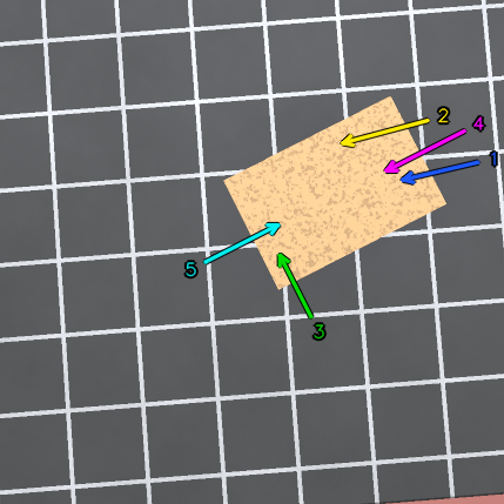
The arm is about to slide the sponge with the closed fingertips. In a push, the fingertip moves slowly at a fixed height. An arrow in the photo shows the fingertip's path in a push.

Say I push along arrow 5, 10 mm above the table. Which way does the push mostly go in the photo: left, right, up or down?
right

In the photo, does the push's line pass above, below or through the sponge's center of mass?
Through it

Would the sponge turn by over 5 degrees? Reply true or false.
false
